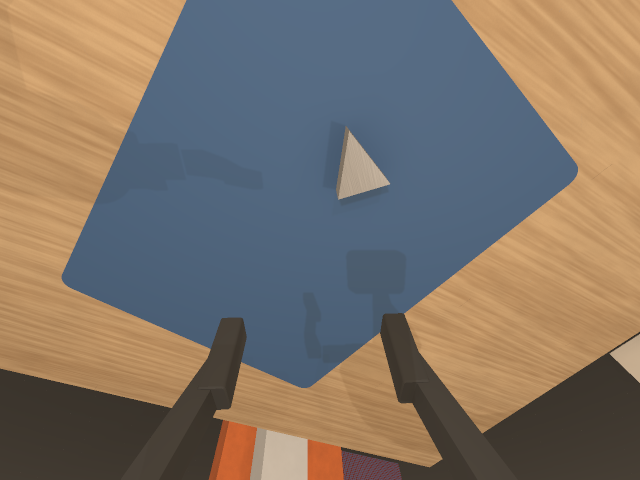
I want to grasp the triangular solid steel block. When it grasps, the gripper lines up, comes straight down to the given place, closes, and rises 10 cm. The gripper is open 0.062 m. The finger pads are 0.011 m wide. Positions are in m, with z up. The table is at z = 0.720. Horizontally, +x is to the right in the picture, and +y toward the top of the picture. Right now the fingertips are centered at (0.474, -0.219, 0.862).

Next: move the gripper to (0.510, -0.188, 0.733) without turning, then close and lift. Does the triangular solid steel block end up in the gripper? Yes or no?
Yes

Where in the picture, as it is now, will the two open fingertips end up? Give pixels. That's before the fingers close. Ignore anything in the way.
(317, 171) and (396, 170)

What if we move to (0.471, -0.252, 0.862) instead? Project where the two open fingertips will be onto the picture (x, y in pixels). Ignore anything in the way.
(247, 372) and (367, 369)

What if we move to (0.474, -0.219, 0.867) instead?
(243, 336) and (383, 332)

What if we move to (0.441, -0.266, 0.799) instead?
(224, 307) and (310, 305)

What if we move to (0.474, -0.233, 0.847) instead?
(254, 326) and (372, 323)
